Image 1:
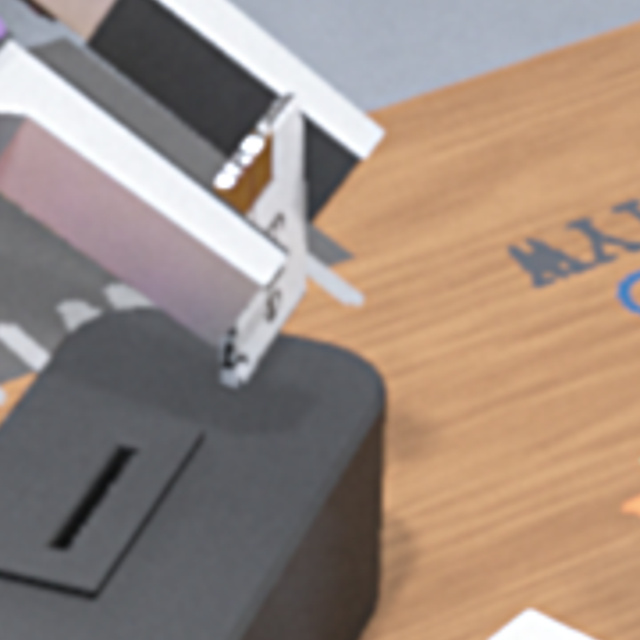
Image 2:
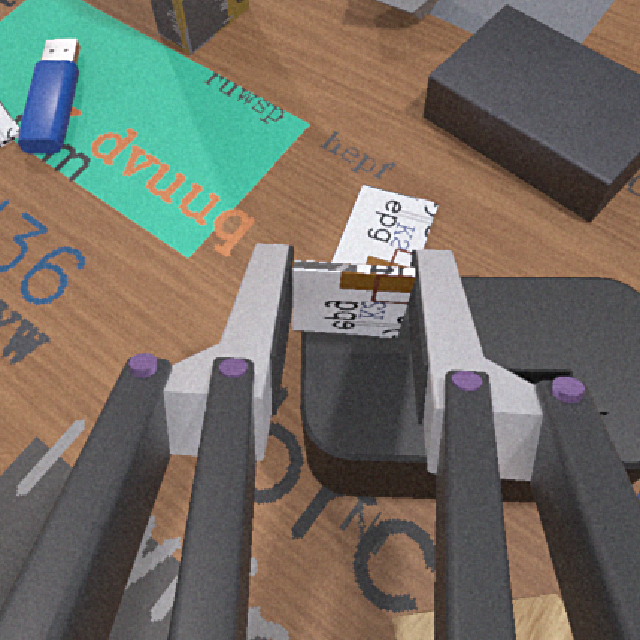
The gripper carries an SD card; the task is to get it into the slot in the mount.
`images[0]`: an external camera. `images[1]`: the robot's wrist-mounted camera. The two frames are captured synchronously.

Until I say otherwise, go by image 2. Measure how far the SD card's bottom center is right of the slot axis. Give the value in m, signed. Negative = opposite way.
-0.0387

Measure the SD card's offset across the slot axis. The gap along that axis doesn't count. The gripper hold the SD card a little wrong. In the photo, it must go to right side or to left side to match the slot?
Right side

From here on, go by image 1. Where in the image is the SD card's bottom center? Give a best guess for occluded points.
[265, 340]

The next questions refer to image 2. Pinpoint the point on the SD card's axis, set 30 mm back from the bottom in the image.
[353, 272]

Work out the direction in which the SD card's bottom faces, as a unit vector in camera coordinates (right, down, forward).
[0.06, 0.49, 0.87]

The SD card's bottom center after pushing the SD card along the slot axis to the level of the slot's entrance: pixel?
[344, 335]

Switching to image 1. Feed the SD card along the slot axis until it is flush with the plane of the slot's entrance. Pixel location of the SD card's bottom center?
[265, 357]

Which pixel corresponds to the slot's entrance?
[93, 494]

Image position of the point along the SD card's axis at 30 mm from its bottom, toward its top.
[258, 150]

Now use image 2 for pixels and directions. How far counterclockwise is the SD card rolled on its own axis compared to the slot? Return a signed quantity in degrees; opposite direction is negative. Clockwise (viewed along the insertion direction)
-2

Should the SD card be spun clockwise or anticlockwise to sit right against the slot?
anticlockwise

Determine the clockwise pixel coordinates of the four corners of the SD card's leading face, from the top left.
[293, 322], [396, 329], [396, 338], [292, 331]

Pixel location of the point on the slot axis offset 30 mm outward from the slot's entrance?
[544, 320]

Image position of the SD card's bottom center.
[344, 330]

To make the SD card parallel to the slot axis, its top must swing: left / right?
Left

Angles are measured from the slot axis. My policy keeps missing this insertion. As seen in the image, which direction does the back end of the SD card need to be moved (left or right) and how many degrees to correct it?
Left, 3 degrees

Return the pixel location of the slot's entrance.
[514, 376]

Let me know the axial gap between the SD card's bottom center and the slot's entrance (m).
0.0027 m

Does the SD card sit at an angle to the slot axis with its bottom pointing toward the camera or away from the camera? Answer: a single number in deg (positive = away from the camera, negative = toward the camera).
1

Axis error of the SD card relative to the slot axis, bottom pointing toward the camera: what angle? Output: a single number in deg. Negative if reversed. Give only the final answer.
-1

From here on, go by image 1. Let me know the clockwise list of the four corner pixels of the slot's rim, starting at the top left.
[119, 441], [138, 445], [65, 549], [46, 545]

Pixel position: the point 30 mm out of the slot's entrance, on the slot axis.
[90, 295]

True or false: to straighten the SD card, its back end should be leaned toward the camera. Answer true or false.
false

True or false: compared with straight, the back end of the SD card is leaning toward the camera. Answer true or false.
true
